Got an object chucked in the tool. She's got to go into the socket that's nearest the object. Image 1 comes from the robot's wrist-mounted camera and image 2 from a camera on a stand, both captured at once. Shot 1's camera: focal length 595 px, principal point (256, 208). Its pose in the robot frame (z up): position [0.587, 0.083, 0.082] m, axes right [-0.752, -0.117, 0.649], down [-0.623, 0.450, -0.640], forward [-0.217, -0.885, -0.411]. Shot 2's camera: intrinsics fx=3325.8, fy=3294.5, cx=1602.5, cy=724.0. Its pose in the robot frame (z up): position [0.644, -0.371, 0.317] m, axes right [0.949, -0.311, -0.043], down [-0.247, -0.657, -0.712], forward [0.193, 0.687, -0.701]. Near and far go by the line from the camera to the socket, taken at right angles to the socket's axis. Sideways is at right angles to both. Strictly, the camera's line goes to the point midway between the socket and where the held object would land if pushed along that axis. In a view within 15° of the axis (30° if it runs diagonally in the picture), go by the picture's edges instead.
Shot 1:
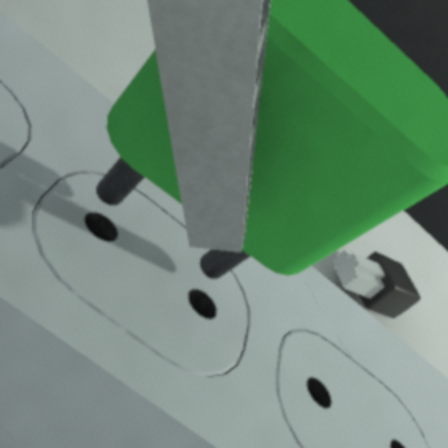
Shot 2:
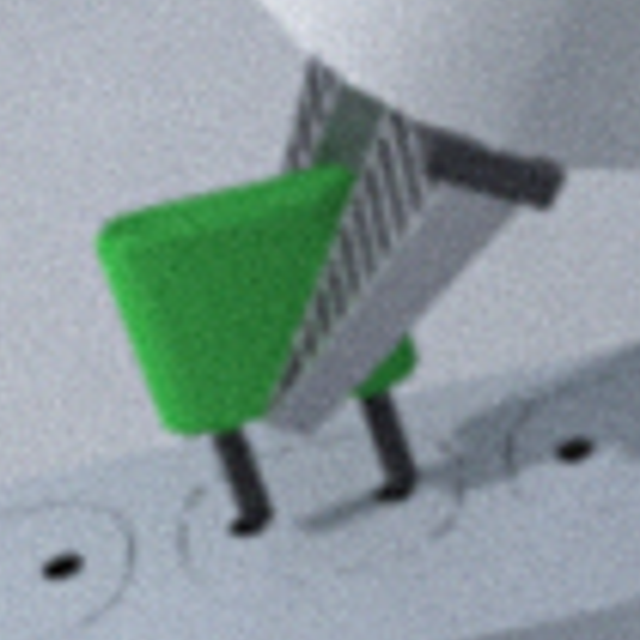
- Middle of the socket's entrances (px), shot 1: (153, 266)
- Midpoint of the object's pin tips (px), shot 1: (160, 231)
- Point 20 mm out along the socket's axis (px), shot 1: (239, 177)
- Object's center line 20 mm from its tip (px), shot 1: (235, 164)
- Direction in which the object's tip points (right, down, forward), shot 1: [-0.59, 0.46, 0.67]
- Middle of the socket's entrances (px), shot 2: (322, 508)
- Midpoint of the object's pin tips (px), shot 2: (332, 503)
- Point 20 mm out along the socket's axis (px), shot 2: (274, 393)
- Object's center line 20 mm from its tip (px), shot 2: (283, 365)
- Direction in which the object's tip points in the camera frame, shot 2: [0.15, 0.88, 0.45]
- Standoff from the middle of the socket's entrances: 3.2 mm
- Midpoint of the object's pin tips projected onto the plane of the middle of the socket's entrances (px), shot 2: (340, 520)
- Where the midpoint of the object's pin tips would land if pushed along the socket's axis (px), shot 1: (148, 244)
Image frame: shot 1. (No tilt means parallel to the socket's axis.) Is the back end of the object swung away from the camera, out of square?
No
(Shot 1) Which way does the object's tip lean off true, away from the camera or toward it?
Away
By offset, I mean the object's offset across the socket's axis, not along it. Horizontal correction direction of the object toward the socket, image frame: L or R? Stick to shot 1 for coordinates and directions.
R
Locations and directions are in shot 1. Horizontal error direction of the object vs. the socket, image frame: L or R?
L
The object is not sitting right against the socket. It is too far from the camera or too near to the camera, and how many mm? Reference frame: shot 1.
Too far from the camera, by 3.3 mm.
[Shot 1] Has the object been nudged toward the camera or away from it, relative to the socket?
Away from it
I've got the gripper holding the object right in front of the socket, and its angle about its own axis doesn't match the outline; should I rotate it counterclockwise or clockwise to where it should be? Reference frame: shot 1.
Rotate it 3° clockwise.
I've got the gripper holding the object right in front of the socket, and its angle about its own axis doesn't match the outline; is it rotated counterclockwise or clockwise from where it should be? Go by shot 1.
It's rotated 3° counterclockwise from where it should be.
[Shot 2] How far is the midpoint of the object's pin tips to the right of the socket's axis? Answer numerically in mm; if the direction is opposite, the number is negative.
+1.5
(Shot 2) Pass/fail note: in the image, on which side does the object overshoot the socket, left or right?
Right
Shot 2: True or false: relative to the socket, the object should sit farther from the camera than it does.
True
